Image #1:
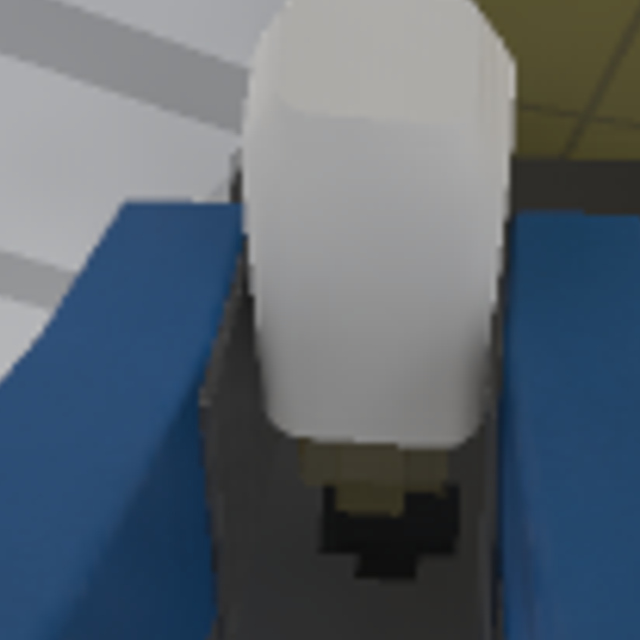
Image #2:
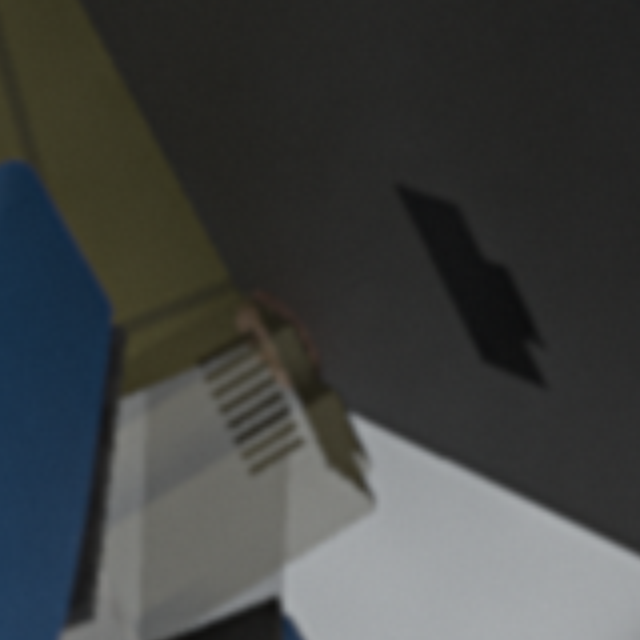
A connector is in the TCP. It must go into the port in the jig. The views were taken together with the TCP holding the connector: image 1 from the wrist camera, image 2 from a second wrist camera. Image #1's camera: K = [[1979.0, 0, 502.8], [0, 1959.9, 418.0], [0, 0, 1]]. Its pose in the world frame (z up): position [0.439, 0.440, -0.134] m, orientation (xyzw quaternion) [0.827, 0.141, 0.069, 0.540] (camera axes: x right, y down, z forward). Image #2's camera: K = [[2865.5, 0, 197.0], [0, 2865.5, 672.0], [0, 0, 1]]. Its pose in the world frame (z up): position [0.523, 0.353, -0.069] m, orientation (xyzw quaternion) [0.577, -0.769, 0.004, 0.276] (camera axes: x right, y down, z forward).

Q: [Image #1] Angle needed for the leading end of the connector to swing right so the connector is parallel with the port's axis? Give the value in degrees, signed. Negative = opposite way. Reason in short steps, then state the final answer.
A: Leading end at [376, 454]
50 mm back along its center line: [380, 78]
If it were straight, that would be at [323, 124]
The difference has a component of 63.7 px right
At about 16.97 px/mm, that's 63.7 / 16.97 = 3.8 mm
Its tail end leans asin(3.8 / 50) = 4° that way, so its leading end points left
Answer: 4
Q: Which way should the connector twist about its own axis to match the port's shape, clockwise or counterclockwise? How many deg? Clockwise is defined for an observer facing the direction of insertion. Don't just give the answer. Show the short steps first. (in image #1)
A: Across its leading end, its midline runs from [305, 449] to [447, 459]
Matched to the port, that would run from [305, 450] to [447, 459]
So it's rolled about 1° clockwise
Answer: Counterclockwise, 1 degree
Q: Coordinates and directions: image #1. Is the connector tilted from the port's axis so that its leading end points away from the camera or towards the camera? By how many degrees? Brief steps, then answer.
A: Leading end at [376, 454]
50 mm back along its center line: [380, 78]
If it were straight, that would be at [323, 124]
The difference has a component of 40.3 px away from the camera
At about 14.21 px/mm, that's 40.3 / 14.21 = 2.8 mm
Its tail end leans asin(2.8 / 50) = 3° that way, so its leading end points towards the camera
Answer: Towards, 3 degrees
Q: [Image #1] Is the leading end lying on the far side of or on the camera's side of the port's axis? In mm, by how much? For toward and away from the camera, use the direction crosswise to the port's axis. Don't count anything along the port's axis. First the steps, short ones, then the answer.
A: Image #1: leading end at [376, 454], port at [390, 518]
Image #2: leading end at [312, 398], port at [470, 286]
Let g be the gap along the axis, d the offset away from image #1's camera, and s the offset to the right in image #1
s ≈ -0.3 mm
In image #1 it looks 5.4 mm out along the axis: 0.36 g + 0.93 d = 5.4
In image #2 it looks 9.9 mm out along the axis: 0.94 g + 0.32 d - 0.09 s = 9.9
Solving: g = 9.8 mm, d = 2.0 mm
Answer: Far side, 2.0 mm
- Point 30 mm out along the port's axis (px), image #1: [366, 370]
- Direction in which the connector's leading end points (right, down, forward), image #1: [-0.06, 0.47, 0.88]
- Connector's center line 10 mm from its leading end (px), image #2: [150, 497]
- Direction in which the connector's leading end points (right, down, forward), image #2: [0.84, -0.52, 0.15]
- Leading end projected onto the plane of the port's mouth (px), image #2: [458, 290]
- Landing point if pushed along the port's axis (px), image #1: [383, 499]
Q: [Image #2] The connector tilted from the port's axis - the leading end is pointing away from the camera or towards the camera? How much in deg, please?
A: Towards, 2 degrees
